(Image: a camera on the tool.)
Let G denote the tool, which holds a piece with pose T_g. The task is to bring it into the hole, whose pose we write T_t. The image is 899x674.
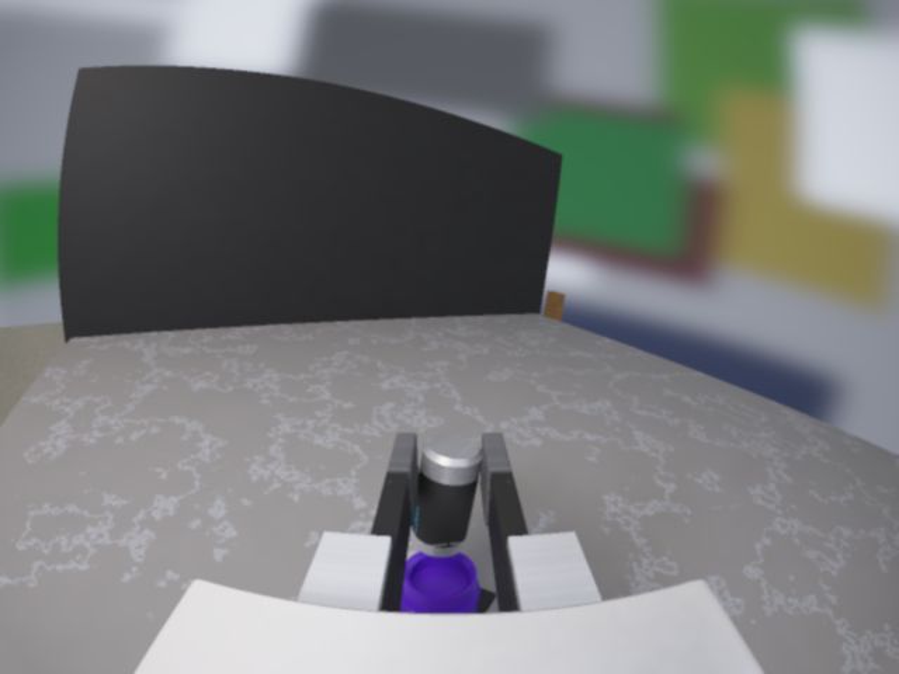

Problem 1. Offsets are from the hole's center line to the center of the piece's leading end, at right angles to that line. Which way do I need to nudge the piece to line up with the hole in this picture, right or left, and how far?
Right, 1.5 mm

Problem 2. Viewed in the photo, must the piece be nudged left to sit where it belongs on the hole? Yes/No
No

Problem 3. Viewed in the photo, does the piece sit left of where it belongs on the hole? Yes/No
Yes

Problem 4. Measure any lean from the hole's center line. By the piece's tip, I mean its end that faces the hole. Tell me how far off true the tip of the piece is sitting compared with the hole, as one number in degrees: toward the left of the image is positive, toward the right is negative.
5°

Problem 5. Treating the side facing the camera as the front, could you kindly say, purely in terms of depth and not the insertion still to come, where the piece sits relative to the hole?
Behind it
